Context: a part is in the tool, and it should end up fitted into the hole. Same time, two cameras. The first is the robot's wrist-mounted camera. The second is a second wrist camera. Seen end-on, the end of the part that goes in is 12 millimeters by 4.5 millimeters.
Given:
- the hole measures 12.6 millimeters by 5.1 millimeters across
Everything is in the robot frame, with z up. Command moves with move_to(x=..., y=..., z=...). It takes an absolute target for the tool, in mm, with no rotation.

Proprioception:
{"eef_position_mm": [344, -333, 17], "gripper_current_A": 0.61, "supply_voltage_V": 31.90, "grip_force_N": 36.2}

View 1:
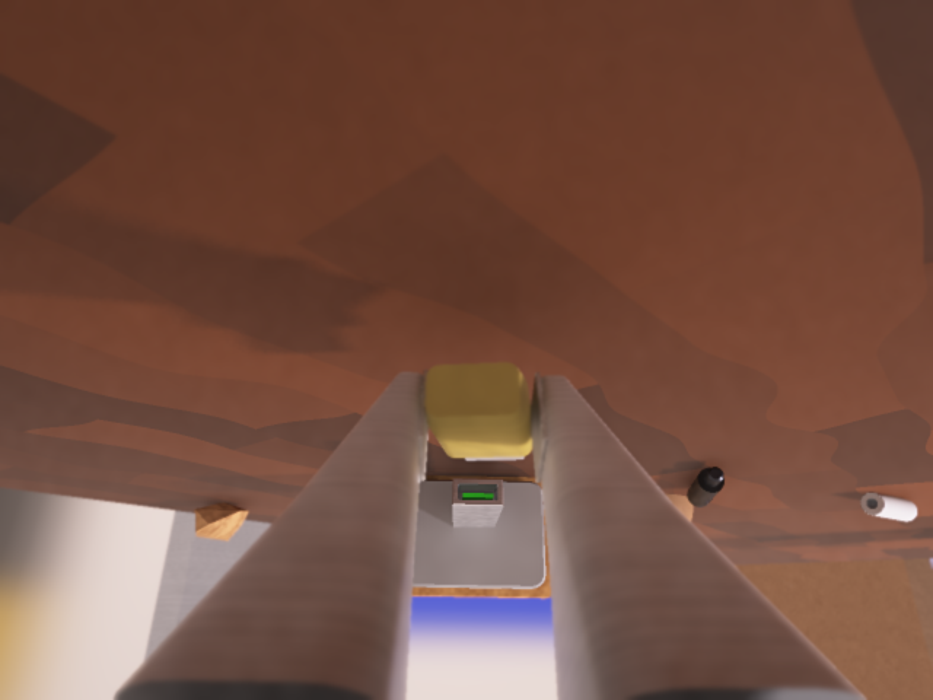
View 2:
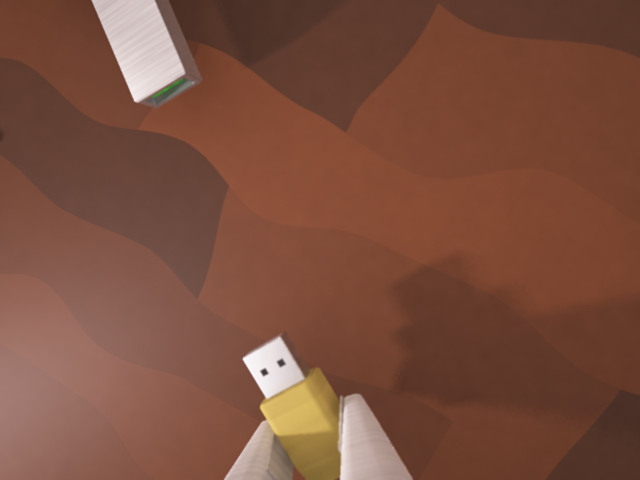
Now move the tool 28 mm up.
move_to(x=344, y=-333, z=45)
